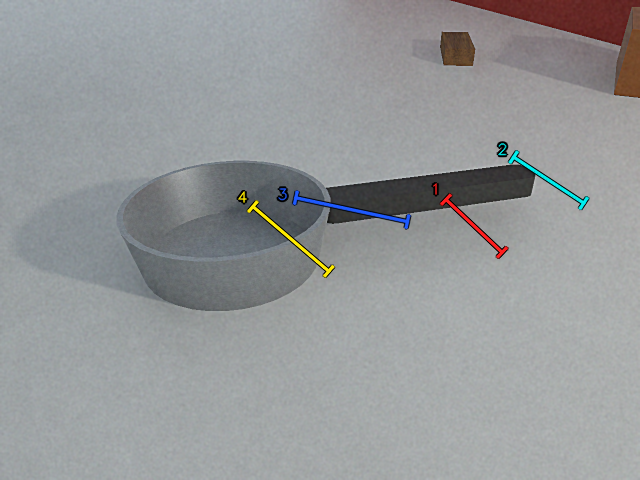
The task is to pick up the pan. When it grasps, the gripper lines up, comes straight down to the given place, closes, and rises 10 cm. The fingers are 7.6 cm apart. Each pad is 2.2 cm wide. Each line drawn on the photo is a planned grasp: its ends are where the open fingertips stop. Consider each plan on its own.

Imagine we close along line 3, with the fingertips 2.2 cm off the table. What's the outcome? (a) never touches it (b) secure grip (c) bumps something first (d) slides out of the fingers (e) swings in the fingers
c

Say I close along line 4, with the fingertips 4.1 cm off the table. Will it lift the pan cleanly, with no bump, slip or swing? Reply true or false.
false
